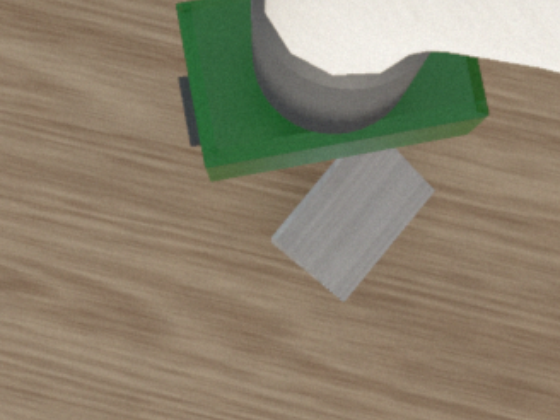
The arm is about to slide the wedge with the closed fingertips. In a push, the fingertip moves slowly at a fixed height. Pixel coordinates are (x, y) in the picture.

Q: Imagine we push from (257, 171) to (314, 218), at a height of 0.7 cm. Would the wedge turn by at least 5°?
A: Yes
